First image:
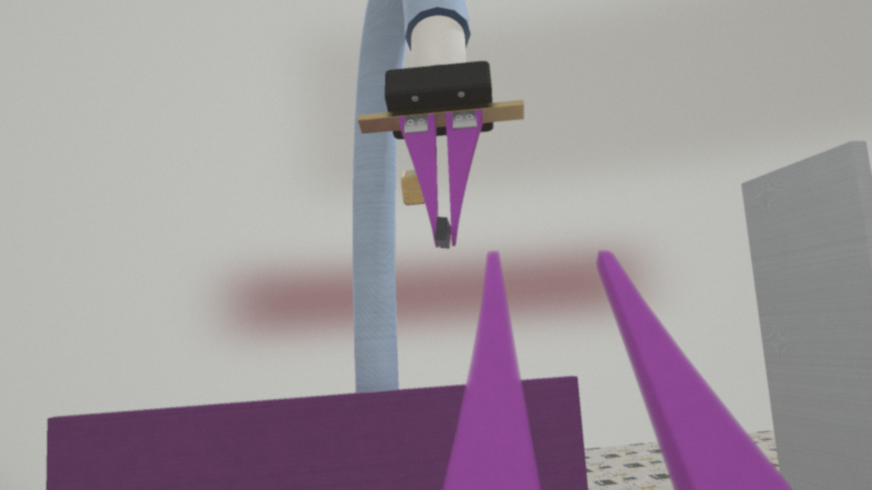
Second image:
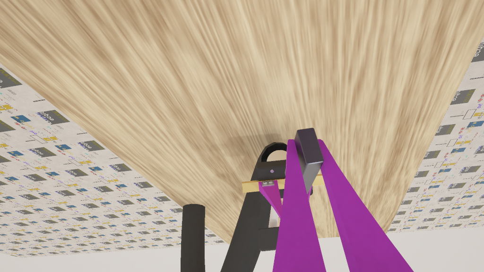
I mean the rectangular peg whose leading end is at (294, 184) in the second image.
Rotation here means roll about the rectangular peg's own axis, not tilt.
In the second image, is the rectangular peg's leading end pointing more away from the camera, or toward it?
Away

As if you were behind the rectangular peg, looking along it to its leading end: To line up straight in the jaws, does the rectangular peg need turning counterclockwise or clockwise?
Clockwise
